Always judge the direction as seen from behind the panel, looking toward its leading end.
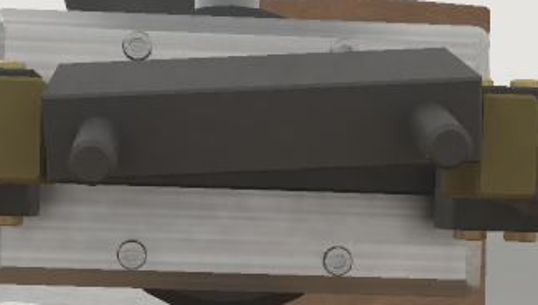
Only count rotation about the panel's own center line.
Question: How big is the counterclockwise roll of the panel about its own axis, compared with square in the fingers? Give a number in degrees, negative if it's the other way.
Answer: -4.5
